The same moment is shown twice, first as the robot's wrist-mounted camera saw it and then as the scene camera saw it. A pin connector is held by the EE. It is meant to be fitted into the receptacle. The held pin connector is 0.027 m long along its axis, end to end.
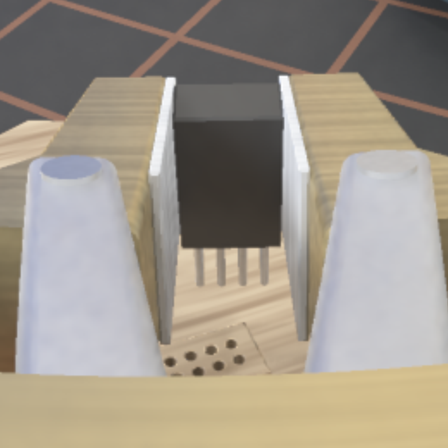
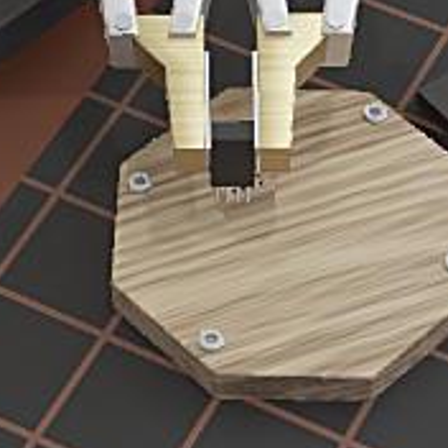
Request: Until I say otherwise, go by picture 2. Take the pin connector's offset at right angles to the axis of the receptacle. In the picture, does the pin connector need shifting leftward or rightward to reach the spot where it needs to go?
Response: It needs shifting rightward.
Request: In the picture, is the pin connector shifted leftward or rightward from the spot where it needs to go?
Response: It's shifted leftward.
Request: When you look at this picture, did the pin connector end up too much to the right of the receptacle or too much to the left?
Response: left
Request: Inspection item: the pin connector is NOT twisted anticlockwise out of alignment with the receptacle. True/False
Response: True
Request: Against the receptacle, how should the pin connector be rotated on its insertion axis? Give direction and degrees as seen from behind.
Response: Anticlockwise 20°
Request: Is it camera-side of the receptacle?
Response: Yes.
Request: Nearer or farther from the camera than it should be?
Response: nearer
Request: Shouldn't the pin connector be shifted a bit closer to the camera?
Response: No
